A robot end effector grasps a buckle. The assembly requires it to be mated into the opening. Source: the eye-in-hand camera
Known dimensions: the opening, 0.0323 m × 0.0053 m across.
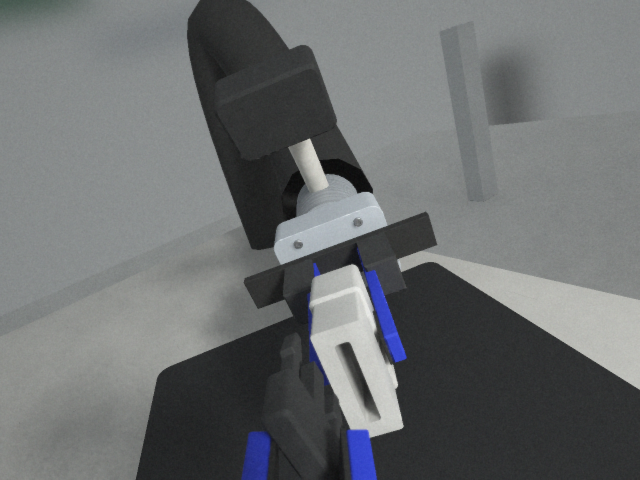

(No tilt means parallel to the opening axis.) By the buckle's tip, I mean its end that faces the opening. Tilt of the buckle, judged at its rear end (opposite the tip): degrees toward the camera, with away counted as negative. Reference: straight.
-2°

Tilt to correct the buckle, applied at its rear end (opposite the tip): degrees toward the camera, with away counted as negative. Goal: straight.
2°

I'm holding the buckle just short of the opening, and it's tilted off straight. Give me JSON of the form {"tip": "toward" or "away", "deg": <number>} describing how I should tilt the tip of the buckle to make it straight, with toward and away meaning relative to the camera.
{"tip": "away", "deg": 2}

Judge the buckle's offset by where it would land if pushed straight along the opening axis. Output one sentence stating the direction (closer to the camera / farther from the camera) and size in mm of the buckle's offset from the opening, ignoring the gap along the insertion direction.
The buckle is 11.2 mm closer to the camera.

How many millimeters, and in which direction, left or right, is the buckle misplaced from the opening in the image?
14.4 mm, left

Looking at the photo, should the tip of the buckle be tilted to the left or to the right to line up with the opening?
To the right.

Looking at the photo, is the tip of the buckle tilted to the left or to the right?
To the left.

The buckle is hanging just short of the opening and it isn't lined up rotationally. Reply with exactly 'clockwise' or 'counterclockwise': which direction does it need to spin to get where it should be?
clockwise

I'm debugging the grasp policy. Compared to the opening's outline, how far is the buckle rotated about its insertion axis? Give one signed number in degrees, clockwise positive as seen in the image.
-6°

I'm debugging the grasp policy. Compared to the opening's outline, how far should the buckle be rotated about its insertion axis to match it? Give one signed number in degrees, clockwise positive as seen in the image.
6°
